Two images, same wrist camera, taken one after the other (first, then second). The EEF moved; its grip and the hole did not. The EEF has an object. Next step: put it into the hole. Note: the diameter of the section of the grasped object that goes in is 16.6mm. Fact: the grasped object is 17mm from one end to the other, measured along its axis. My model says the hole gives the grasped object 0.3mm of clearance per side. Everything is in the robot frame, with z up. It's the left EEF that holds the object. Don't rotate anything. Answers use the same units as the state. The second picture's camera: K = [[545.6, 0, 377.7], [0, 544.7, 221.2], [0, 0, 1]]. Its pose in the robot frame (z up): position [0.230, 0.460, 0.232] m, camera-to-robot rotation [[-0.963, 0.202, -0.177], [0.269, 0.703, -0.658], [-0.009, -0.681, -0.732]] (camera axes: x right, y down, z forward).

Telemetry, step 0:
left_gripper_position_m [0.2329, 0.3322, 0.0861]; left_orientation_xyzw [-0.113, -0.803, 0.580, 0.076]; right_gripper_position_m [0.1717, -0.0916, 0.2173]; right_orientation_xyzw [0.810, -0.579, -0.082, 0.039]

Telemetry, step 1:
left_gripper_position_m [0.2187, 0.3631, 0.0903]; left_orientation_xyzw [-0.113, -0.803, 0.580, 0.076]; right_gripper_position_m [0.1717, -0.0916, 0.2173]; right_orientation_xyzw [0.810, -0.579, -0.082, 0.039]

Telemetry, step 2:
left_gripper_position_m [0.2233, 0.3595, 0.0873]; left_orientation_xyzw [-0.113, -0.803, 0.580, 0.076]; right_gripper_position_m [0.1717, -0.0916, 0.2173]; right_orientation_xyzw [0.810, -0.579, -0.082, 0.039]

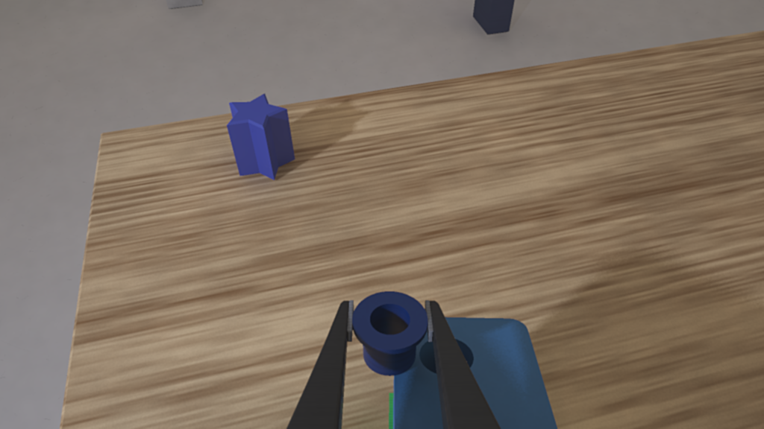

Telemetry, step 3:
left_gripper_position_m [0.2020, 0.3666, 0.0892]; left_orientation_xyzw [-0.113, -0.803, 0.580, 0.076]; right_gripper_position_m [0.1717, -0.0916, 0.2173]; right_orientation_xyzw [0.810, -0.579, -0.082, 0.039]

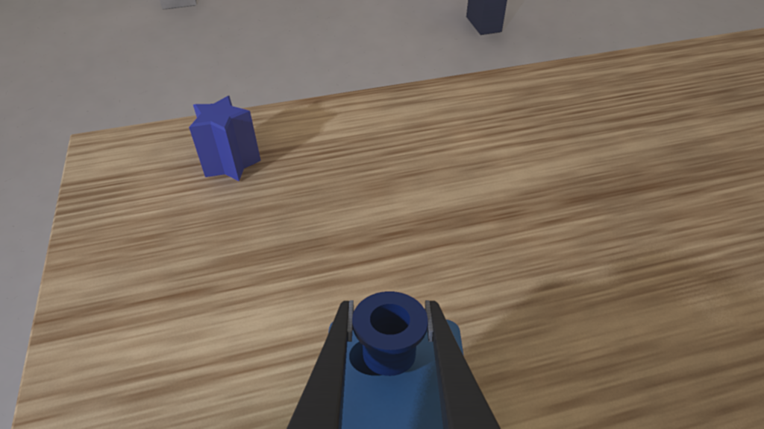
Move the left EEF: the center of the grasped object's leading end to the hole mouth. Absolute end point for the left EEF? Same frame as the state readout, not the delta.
[0.2059, 0.3643, 0.0856]
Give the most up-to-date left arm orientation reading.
[-0.113, -0.803, 0.580, 0.076]
